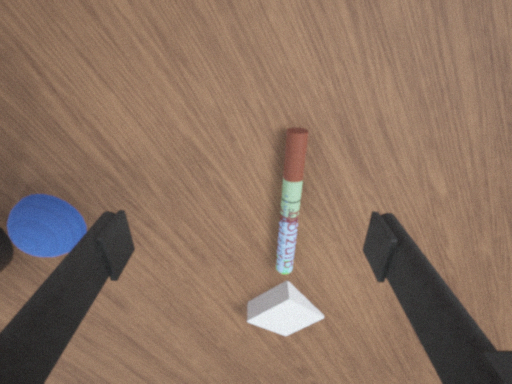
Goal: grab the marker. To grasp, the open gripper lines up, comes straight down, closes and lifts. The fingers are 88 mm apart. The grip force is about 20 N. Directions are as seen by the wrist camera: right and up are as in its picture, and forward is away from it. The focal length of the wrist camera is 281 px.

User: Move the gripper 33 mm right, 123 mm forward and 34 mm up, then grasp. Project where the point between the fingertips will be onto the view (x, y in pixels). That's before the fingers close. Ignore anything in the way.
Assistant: (292, 167)

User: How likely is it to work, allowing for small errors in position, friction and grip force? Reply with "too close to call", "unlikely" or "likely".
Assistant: likely
